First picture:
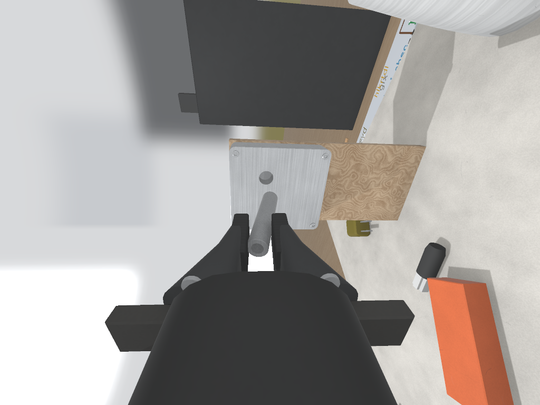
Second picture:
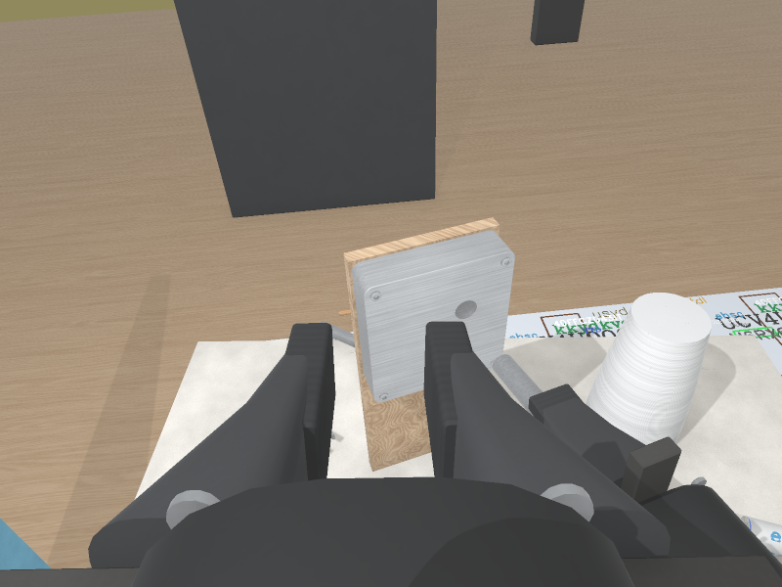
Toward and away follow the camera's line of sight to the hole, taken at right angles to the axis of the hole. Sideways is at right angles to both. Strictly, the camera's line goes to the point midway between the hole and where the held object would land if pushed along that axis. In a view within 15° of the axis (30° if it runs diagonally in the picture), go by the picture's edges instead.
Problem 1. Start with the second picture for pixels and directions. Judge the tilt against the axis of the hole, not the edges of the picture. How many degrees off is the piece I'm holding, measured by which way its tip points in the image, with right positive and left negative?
-5°
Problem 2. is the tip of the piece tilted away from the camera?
yes
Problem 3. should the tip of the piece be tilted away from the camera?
no
